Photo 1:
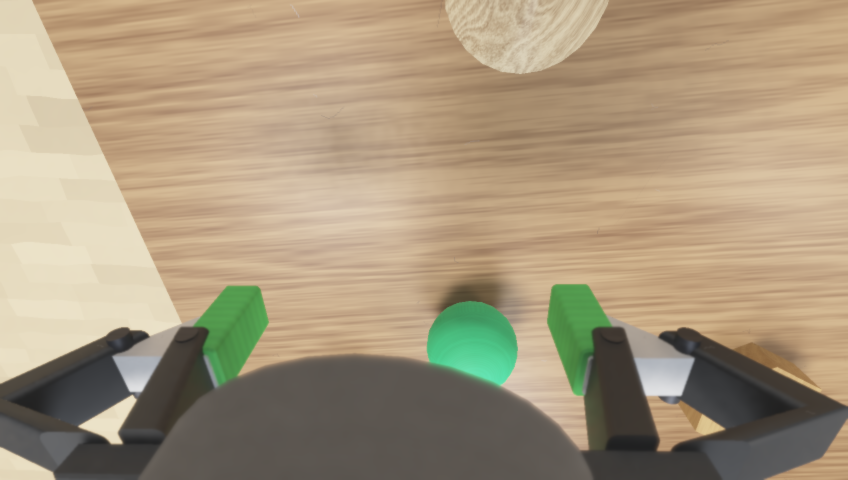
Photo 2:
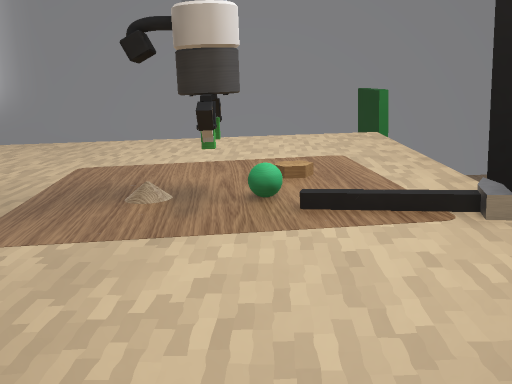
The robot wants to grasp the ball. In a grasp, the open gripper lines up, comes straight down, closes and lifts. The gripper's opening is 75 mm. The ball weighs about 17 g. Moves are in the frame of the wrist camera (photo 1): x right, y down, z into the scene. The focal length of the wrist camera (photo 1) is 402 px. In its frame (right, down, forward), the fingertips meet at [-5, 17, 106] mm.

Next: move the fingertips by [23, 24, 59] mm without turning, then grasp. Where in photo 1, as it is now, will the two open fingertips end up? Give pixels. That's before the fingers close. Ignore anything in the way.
[378, 338] and [560, 338]

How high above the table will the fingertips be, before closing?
20 mm

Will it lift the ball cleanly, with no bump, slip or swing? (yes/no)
yes

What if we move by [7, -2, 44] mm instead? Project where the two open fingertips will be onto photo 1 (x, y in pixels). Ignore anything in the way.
[329, 281] and [529, 280]

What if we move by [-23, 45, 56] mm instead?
[264, 392] and [448, 394]

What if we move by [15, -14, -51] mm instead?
[226, 264] and [782, 261]

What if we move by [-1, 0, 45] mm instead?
[310, 286] and [509, 286]

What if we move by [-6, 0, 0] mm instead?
[242, 304] and [525, 303]

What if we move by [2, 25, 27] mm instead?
[304, 365] and [530, 366]
